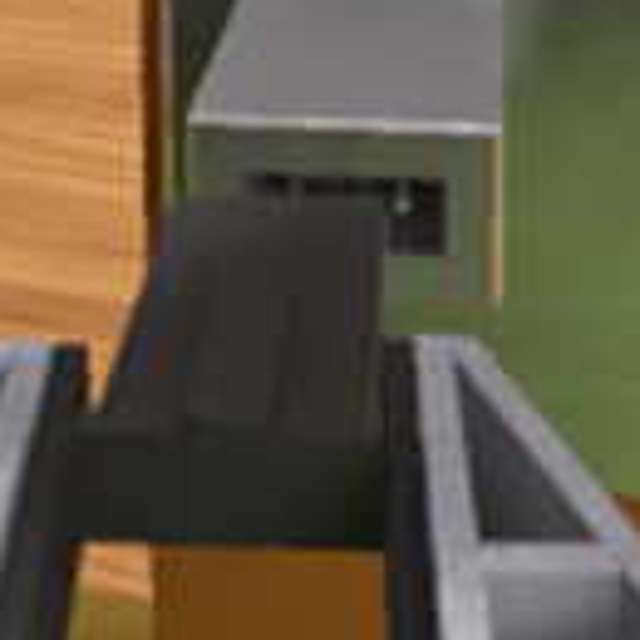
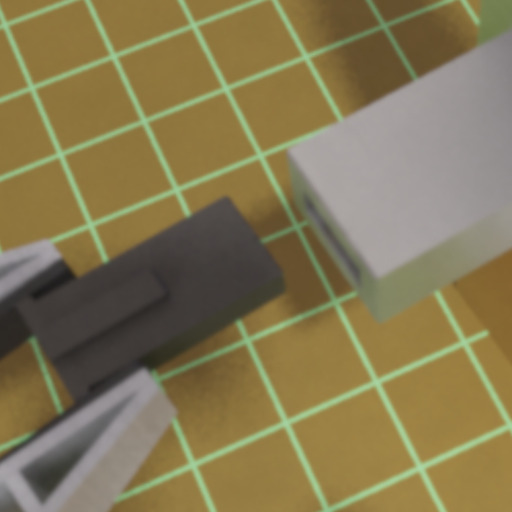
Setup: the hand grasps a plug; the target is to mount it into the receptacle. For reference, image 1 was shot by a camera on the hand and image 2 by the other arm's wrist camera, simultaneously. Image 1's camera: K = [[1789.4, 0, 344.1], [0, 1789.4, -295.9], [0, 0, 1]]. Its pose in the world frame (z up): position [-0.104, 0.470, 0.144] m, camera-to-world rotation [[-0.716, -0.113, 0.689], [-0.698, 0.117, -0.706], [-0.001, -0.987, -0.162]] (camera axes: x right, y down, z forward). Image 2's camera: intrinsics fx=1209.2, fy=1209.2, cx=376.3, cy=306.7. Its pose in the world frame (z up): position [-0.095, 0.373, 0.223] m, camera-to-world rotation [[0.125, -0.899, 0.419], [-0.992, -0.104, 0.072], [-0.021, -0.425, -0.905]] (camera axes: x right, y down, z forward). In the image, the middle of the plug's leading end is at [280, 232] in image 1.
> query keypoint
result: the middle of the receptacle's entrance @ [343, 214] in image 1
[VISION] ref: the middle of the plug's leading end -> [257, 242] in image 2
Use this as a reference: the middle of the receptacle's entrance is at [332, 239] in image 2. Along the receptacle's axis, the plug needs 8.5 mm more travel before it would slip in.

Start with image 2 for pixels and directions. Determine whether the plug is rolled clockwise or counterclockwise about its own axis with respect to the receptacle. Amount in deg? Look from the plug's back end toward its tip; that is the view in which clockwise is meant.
0 degrees
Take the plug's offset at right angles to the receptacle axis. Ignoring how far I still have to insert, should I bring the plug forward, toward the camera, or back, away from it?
I should bring it back.
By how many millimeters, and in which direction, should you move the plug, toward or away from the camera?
1.0 mm away from the camera
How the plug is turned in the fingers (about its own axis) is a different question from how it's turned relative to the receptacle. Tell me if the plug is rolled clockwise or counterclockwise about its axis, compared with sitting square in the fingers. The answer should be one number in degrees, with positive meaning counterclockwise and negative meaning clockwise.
0
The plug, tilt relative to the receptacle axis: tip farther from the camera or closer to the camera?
farther
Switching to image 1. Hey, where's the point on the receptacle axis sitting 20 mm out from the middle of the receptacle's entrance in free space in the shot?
[312, 374]
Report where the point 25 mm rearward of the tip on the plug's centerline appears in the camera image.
[234, 455]
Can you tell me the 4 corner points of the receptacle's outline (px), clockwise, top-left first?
[242, 171], [446, 179], [445, 257], [243, 249]
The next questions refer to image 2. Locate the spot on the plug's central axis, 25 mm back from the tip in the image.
[73, 348]
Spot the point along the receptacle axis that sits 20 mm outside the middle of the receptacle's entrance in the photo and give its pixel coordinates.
[189, 318]
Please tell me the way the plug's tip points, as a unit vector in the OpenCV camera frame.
[0.83, -0.50, 0.25]
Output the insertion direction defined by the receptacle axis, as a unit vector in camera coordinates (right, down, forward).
[0.85, -0.49, 0.21]
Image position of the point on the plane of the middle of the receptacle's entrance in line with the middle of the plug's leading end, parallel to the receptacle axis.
[317, 209]
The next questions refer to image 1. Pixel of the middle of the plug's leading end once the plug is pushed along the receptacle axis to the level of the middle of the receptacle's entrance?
[296, 174]
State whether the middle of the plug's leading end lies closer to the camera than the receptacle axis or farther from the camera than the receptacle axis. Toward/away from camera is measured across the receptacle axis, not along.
closer
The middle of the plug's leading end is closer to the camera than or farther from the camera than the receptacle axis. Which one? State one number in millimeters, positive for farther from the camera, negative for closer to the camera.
-2.0
